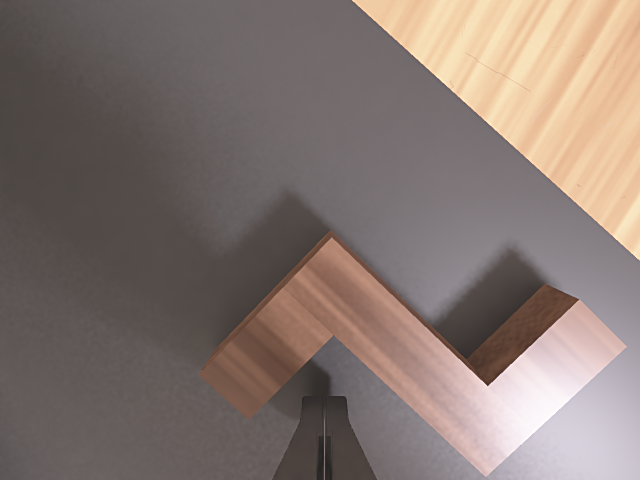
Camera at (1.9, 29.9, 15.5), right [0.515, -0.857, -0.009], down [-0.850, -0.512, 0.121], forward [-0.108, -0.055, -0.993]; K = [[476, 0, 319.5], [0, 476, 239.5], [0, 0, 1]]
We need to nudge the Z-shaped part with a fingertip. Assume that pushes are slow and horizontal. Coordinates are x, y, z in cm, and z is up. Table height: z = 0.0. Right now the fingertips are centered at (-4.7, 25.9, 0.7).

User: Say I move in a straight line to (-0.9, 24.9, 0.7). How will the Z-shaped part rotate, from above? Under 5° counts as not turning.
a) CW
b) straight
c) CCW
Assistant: b

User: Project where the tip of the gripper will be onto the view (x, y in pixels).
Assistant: (412, 338)
